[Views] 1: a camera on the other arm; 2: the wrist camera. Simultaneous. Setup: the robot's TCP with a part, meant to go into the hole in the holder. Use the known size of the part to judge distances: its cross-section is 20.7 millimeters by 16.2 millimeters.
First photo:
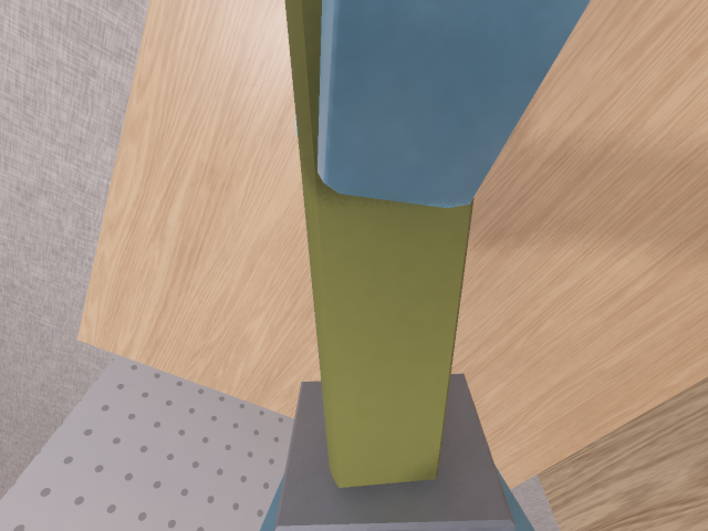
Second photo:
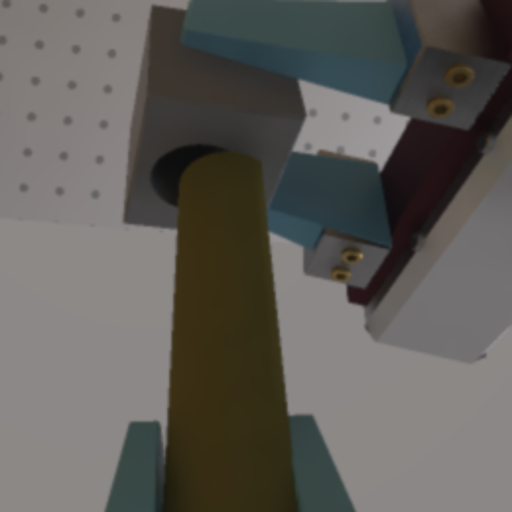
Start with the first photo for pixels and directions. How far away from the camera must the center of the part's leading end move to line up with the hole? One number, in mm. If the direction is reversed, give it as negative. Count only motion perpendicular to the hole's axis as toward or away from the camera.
6.2
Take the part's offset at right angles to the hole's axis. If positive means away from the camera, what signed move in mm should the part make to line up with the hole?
+6.2 mm
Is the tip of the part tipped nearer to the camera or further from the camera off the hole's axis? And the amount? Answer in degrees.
nearer, 3°
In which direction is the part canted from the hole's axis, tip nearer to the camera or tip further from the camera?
nearer
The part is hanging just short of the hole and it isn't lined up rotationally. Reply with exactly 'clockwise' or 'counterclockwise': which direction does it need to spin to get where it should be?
clockwise
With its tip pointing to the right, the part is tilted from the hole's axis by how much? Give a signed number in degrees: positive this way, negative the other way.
-4
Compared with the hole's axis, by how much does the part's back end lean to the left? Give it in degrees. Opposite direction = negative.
-4
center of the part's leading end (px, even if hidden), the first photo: [382, 456]
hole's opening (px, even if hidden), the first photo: [379, 429]
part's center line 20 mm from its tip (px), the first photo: [384, 378]
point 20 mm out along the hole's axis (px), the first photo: [373, 359]
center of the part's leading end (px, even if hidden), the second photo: [227, 184]
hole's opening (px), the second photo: [198, 179]
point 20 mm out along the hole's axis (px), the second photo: [201, 256]
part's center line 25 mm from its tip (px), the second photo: [230, 279]
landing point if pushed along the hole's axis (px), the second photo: [227, 181]
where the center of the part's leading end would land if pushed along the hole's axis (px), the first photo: [383, 458]
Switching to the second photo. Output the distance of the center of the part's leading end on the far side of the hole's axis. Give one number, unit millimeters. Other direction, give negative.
1.2
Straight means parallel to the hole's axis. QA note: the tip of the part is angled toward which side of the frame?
Right
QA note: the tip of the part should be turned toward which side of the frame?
Left
